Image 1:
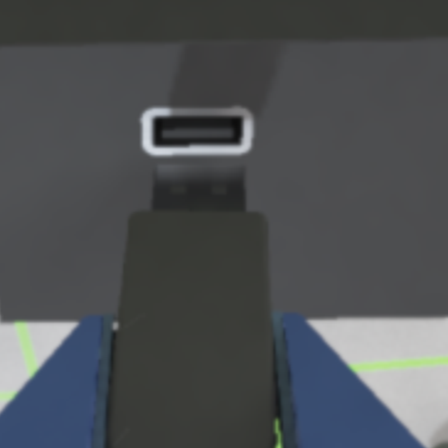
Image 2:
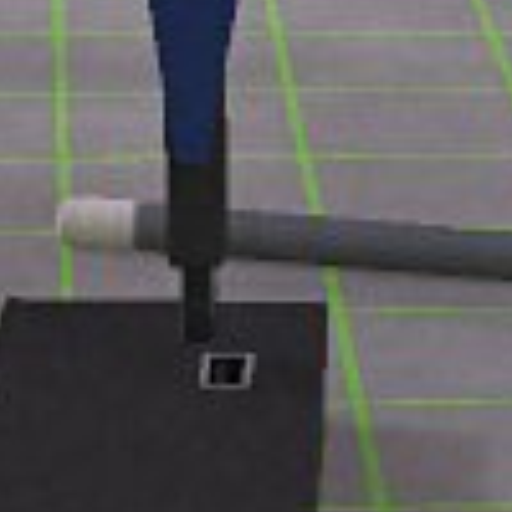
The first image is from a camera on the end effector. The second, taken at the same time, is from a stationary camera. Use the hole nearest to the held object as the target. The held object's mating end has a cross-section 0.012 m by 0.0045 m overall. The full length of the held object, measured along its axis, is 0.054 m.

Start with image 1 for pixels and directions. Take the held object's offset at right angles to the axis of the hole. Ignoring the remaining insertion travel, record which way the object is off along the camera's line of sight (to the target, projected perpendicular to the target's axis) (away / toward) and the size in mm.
Away, 3.7 mm
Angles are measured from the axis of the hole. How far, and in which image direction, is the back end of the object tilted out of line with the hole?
2° to the left
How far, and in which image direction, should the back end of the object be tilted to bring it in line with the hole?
2° to the right
